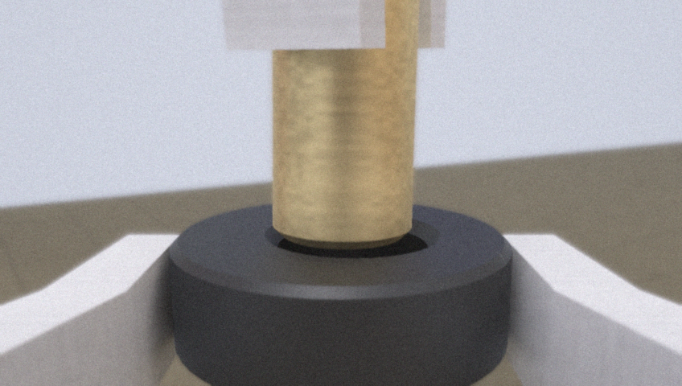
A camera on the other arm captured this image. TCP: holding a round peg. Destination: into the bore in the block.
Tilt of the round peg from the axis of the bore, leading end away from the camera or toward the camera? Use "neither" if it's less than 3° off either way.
neither
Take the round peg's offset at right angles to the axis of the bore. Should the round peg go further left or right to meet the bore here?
right
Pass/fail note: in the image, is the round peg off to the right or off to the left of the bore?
Off to the left
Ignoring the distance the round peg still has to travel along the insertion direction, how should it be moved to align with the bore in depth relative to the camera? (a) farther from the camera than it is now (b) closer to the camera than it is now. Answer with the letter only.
a
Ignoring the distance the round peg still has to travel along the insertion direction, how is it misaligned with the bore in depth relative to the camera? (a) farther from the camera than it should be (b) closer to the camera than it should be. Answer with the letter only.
b
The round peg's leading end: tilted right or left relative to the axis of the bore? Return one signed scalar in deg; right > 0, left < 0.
-0.8
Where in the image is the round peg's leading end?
[342, 233]
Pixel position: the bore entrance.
[352, 232]
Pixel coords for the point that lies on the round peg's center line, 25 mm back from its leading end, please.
[344, 72]
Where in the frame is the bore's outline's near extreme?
[353, 254]
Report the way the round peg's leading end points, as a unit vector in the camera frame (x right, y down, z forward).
[-0.01, 0.98, 0.19]
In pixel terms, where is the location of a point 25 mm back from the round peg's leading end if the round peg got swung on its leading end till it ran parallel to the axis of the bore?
[342, 72]
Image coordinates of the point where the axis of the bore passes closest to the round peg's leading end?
[352, 230]
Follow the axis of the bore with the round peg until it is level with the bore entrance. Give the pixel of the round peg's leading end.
[342, 235]
